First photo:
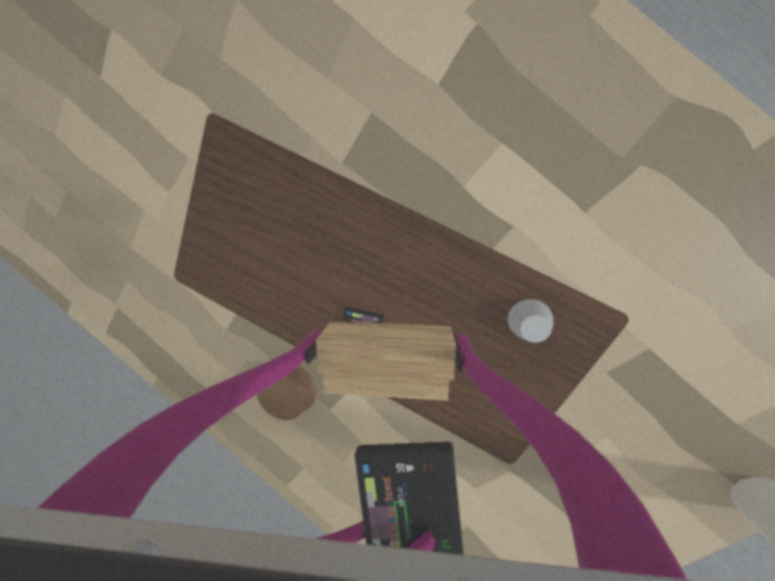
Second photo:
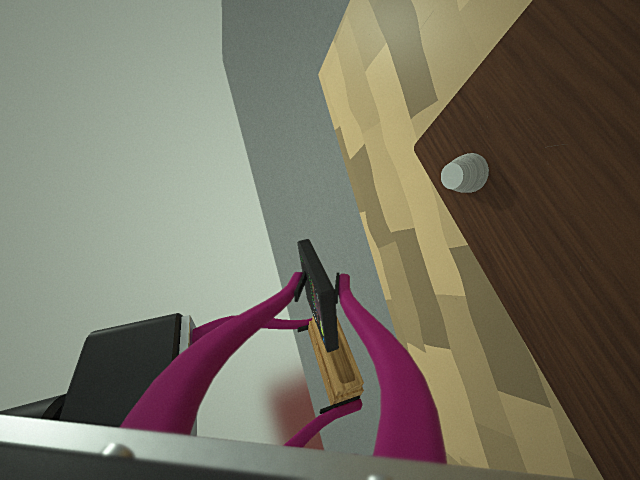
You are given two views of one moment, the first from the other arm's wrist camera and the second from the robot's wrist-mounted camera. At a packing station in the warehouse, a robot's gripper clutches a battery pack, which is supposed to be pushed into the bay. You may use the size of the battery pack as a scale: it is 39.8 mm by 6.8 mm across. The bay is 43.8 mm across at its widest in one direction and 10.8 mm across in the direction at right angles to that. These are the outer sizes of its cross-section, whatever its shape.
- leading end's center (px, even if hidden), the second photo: (321, 321)
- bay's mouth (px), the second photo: (336, 346)
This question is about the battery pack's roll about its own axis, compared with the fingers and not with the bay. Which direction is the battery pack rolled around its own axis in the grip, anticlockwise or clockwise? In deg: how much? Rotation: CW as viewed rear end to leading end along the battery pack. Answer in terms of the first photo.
anticlockwise, 24°
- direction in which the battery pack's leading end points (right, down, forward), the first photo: [-0.11, -0.99, -0.09]
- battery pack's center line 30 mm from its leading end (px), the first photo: (410, 514)
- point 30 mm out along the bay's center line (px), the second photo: (343, 321)
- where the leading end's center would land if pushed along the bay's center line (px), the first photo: (403, 400)
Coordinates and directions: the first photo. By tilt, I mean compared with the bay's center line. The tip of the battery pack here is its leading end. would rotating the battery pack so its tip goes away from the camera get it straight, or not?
no
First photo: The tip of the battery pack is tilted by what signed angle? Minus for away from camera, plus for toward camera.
-9°
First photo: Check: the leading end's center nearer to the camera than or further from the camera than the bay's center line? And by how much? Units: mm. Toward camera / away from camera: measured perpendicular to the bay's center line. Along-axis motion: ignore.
nearer, 10.1 mm
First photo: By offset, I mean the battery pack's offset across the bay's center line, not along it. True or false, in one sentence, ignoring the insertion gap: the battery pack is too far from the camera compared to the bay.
False, it is not too far from the camera.
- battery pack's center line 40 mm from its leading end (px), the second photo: (315, 272)
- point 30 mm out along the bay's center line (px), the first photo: (386, 445)
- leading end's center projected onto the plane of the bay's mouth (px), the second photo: (318, 338)
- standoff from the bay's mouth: 21.3 mm
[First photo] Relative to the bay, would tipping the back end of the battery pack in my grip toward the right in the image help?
No
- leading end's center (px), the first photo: (403, 446)
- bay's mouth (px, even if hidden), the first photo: (386, 385)
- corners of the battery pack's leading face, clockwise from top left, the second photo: (308, 298), (315, 296), (336, 348), (328, 351)
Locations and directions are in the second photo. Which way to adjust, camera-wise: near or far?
Near.
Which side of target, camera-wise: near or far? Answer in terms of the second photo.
Far.
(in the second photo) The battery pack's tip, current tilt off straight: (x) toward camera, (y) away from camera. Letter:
x
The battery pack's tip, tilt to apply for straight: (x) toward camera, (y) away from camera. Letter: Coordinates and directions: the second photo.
y
